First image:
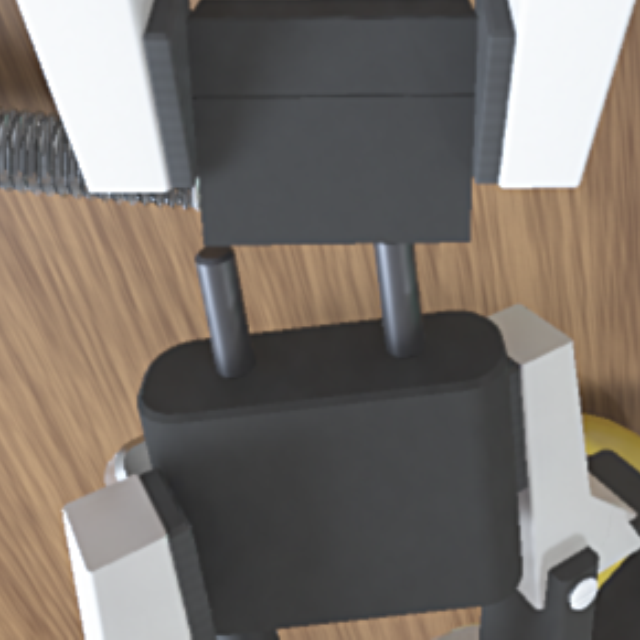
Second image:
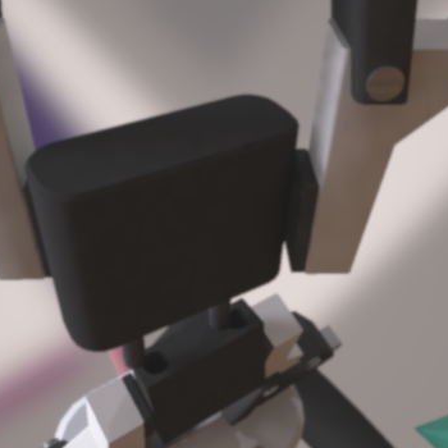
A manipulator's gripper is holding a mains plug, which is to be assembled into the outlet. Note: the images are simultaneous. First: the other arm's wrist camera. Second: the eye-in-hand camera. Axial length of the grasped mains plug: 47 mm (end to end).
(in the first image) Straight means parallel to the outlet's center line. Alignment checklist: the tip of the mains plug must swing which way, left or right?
right
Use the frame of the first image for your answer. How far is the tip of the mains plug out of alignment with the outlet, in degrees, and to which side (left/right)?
6 degrees, left
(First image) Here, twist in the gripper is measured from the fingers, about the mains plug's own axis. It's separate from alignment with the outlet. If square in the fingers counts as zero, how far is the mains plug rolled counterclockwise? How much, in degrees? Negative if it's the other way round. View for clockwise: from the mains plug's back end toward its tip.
+28
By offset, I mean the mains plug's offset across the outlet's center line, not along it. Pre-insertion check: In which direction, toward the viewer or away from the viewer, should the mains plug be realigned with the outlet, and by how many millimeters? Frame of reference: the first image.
Away from the viewer, 0.6 mm
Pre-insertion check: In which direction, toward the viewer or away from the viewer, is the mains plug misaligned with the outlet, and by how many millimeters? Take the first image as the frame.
Toward the viewer, 0.6 mm
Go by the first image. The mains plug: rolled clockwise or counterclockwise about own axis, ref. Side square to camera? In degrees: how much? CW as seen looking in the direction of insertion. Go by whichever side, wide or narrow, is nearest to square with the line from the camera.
6 deg counterclockwise
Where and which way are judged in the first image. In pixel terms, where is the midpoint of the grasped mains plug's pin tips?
[303, 240]
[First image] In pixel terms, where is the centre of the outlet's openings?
[337, 225]
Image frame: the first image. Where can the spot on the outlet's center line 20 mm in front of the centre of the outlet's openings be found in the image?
[341, 382]
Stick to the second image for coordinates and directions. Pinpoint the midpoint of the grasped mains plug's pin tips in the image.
[178, 341]
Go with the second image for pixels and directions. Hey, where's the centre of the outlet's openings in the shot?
[197, 339]
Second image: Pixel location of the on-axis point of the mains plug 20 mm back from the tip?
[175, 270]
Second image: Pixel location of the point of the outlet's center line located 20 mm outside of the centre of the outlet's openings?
[186, 273]
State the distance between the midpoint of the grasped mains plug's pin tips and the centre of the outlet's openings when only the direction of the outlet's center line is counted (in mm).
1.3
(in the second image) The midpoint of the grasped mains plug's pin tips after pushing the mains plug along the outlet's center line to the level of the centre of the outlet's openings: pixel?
[179, 345]
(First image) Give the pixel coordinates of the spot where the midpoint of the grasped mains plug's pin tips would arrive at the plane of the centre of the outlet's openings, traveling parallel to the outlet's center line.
[302, 229]
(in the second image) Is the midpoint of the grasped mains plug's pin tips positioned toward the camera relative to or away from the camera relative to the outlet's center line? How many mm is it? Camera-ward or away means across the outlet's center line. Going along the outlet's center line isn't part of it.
0.6 mm toward
